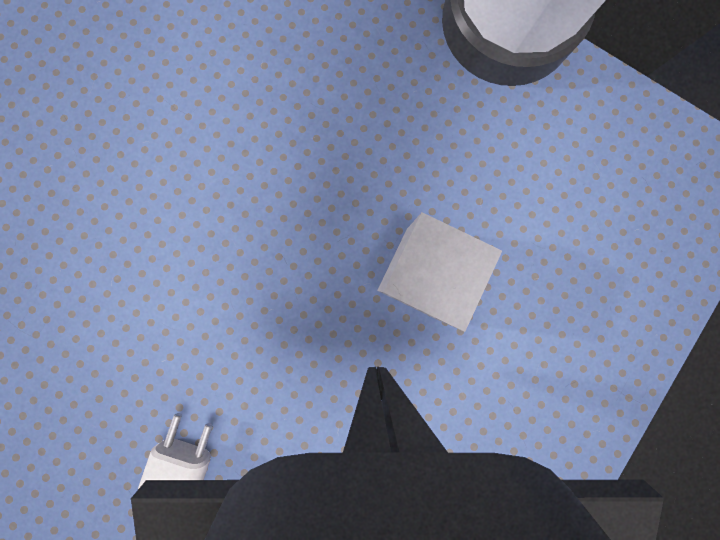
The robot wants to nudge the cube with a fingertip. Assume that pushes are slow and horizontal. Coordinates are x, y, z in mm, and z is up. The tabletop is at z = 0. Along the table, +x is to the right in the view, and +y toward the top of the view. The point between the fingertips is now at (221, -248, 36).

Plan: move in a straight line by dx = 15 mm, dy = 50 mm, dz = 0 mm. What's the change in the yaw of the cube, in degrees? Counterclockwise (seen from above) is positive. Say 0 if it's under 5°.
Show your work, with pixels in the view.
The push goes from (376, 370) to (406, 271).
In the view, it goes mostly up.
The center of mass is at (431, 273). Projected to the push's height, it's at (438, 272).
The push's line passes left of the center of mass.
Pushing up, left of the center of mass, turns it clockwise.
Answer: -23
